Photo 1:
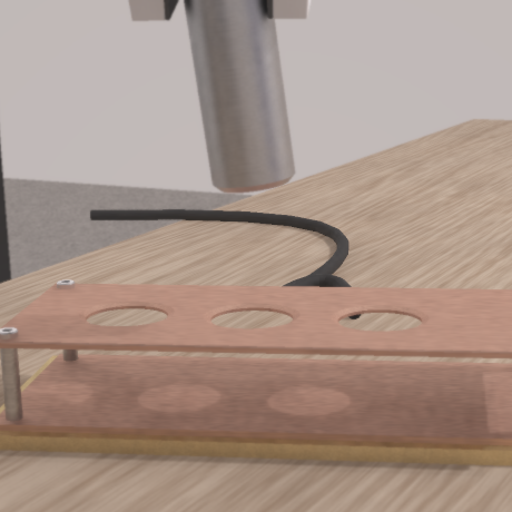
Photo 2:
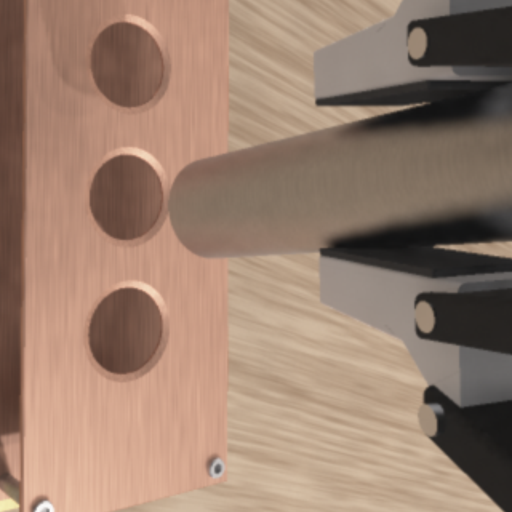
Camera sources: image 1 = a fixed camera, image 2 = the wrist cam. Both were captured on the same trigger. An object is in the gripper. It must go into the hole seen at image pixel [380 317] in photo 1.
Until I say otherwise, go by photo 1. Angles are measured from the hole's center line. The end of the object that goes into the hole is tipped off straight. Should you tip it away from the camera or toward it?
toward
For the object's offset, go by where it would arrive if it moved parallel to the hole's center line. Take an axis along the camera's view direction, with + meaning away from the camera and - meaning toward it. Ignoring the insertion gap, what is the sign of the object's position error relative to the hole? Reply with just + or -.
+
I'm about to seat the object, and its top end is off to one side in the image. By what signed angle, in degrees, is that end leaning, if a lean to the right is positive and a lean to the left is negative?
-7°
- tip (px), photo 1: [254, 184]
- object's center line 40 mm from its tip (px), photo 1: [234, 45]
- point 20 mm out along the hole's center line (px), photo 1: [380, 252]
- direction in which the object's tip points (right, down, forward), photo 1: [0.14, 0.94, 0.30]
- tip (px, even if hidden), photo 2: [206, 209]
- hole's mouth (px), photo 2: [128, 331]
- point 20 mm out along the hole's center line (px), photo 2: [167, 342]
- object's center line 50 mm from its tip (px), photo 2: [352, 186]
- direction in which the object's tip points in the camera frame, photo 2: [-0.53, 0.13, 0.84]
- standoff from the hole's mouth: 40.1 mm
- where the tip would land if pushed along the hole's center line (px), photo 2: [122, 204]
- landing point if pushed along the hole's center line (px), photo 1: [257, 317]
